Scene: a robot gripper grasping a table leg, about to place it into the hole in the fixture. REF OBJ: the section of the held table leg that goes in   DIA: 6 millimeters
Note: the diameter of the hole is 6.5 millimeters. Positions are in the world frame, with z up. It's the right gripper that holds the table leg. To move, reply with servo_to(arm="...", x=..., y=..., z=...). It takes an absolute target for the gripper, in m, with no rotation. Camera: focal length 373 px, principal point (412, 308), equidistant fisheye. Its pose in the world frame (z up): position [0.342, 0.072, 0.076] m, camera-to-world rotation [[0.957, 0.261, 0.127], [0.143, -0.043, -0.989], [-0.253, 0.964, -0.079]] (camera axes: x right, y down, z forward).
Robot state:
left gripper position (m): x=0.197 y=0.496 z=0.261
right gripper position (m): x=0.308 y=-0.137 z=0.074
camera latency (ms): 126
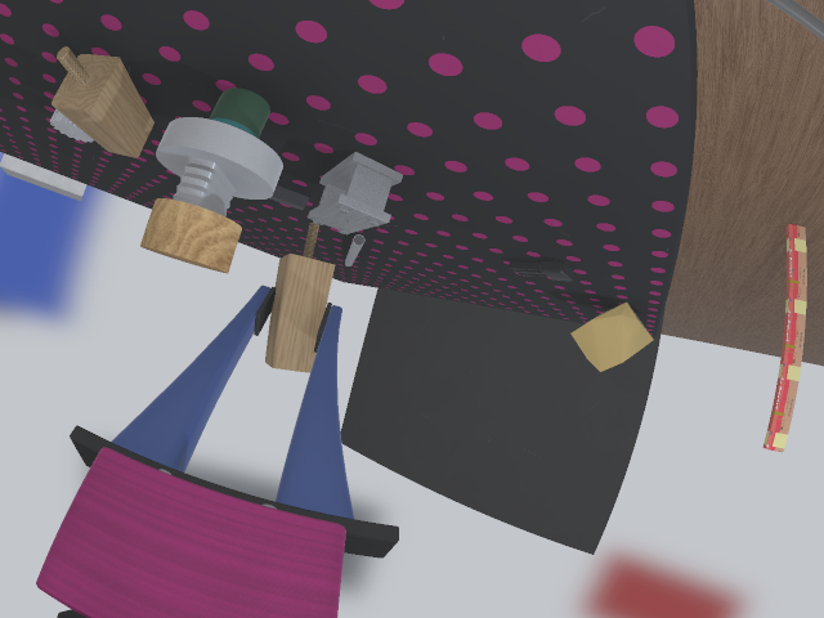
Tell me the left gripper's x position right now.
0.197
